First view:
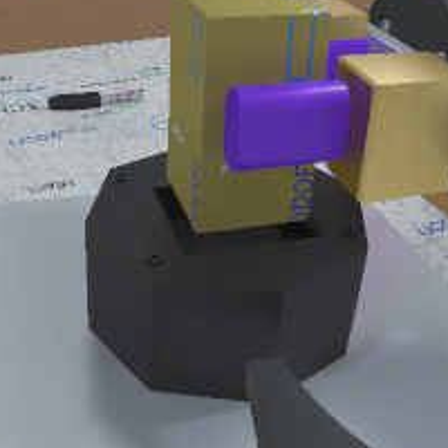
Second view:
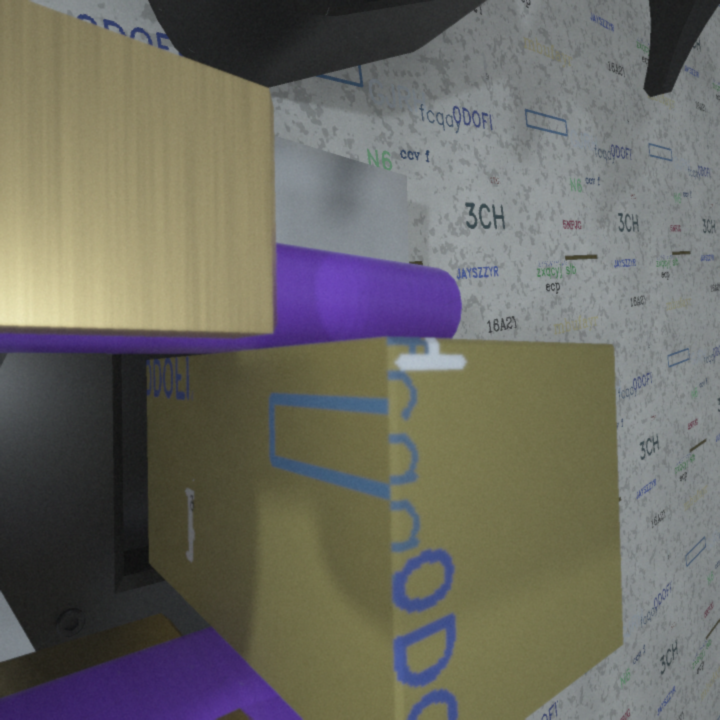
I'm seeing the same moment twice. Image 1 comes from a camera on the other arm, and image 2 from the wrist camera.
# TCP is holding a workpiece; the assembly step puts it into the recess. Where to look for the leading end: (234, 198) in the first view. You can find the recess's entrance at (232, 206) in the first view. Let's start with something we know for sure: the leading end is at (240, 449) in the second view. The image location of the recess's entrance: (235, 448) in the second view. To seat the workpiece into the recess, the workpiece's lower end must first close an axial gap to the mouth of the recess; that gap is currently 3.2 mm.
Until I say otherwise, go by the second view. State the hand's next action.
It's lined up and straight, so slide it straight in.
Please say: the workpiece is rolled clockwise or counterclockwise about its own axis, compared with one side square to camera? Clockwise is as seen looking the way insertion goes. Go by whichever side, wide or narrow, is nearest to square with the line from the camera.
counterclockwise
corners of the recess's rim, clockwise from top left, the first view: (154, 182), (269, 170), (318, 232), (187, 250)
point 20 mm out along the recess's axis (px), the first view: (237, 151)
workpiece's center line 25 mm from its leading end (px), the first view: (239, 127)
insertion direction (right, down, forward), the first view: [-0.01, 0.92, 0.40]
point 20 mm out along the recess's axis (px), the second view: (283, 461)
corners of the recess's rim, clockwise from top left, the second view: (124, 345), (318, 347), (322, 529), (126, 579)
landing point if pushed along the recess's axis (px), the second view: (234, 447)
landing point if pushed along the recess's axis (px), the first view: (233, 207)
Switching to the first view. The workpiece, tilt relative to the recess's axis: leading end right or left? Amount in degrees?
0 degrees
